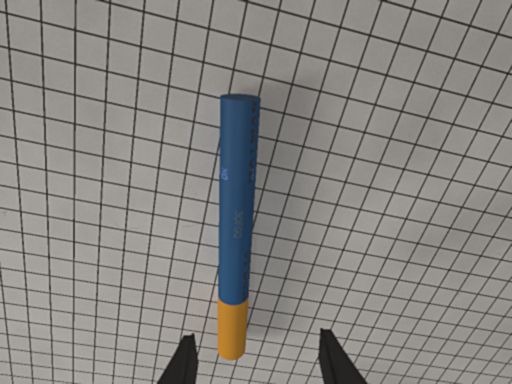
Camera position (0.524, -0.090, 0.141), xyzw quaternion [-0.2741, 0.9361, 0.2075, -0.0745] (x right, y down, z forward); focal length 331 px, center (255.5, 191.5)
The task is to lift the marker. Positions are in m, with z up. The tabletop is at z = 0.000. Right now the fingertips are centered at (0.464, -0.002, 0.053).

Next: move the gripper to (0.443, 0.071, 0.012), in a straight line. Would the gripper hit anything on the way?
No
